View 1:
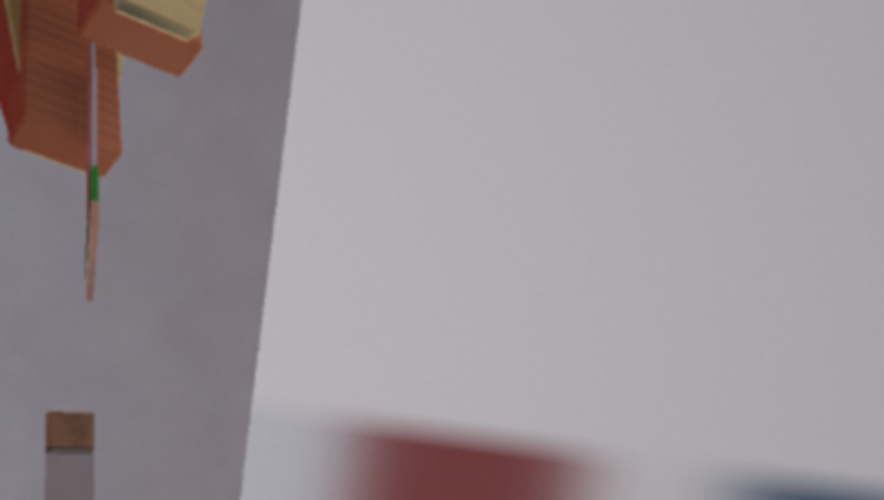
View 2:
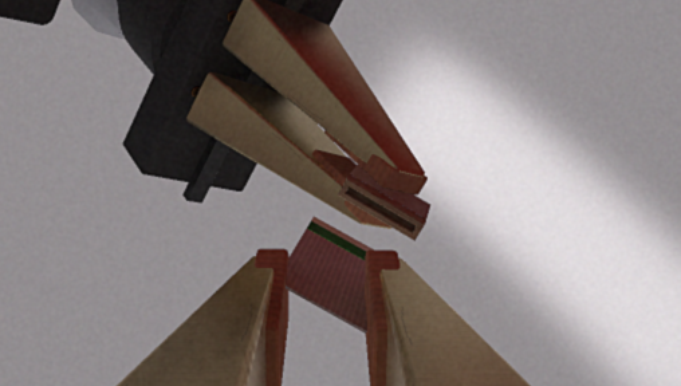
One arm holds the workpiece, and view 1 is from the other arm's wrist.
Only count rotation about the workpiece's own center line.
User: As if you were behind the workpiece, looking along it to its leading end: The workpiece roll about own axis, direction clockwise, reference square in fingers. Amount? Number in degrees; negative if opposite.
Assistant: +26.9
